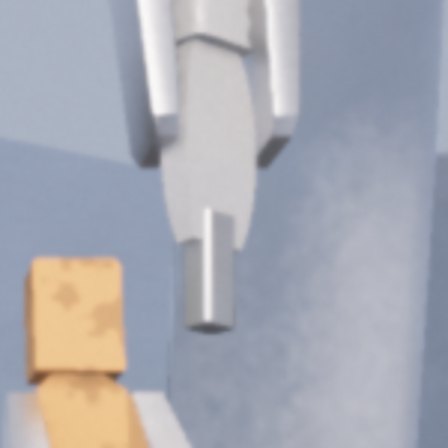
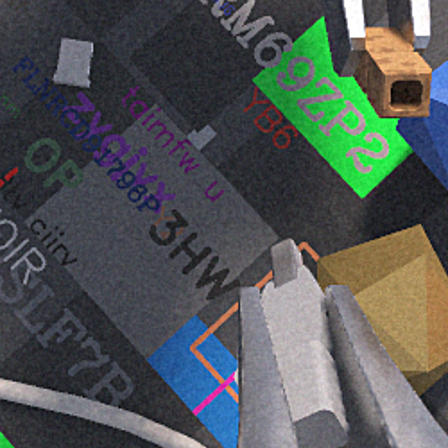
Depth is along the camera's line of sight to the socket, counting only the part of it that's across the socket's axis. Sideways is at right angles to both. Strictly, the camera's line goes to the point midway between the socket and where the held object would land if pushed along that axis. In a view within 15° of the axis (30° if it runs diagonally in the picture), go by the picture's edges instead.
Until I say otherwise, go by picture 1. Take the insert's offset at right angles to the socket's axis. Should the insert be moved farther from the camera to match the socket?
No

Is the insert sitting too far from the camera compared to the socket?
Yes

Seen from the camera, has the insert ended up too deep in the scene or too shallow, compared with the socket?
Too deep

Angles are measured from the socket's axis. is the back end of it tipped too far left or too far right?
right

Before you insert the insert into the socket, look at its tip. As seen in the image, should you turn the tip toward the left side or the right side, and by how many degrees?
The right side, 3.4 degrees

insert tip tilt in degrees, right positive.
-3.4

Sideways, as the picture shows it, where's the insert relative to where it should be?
Too far right

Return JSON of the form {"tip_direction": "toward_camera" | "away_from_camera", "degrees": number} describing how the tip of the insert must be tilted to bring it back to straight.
{"tip_direction": "away_from_camera", "degrees": 2.9}

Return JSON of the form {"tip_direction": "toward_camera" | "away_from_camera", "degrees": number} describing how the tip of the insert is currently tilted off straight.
{"tip_direction": "toward_camera", "degrees": 2.9}

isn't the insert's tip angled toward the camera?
yes
